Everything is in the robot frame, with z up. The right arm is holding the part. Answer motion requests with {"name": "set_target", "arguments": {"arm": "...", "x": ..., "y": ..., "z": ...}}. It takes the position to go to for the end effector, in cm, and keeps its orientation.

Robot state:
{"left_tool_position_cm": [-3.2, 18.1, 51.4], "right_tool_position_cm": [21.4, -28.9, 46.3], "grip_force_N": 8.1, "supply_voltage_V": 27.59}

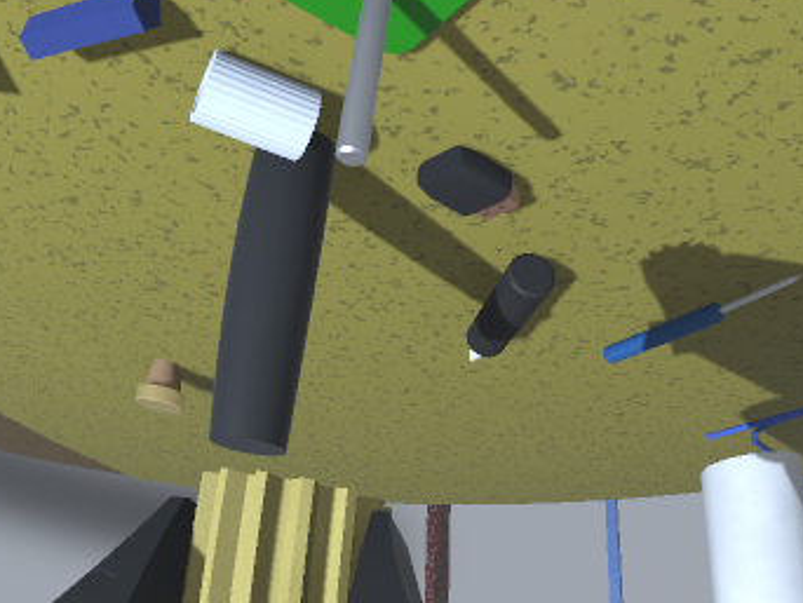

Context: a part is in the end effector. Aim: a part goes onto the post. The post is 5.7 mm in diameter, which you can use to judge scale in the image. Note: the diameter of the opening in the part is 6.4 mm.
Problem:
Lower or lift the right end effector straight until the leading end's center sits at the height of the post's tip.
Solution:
{"name": "set_target", "arguments": {"arm": "right", "x": 21.4, "y": -28.9, "z": 40.6}}
